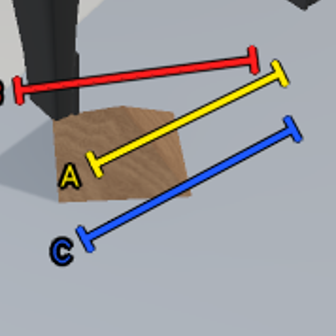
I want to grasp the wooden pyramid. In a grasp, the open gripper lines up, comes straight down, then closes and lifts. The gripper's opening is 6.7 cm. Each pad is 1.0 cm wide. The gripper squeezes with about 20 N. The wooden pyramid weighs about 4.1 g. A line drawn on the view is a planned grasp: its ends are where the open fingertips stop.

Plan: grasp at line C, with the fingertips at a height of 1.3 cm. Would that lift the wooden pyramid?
No
